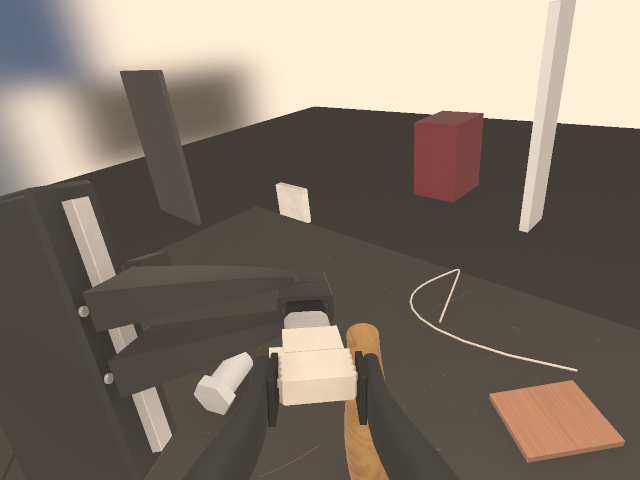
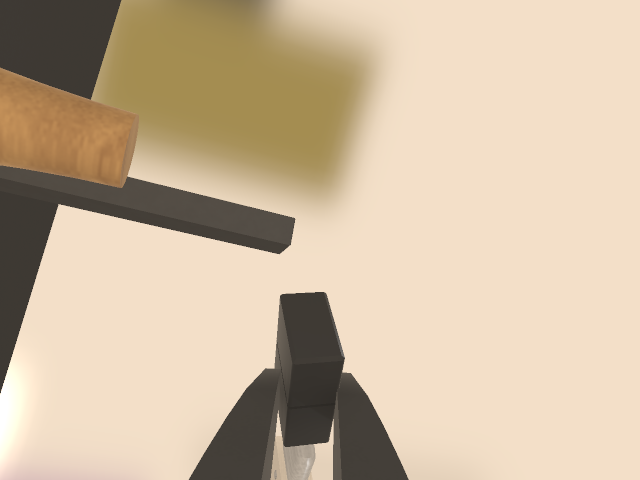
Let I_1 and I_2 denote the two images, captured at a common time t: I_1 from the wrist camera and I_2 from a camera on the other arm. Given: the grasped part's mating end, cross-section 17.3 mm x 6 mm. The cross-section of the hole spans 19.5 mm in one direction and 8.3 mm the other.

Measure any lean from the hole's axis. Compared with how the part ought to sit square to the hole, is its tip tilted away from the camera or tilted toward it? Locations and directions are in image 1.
Toward it

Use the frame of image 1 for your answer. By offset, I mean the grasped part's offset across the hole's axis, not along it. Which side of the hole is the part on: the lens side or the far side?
the lens side

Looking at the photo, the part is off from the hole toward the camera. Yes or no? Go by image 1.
Yes
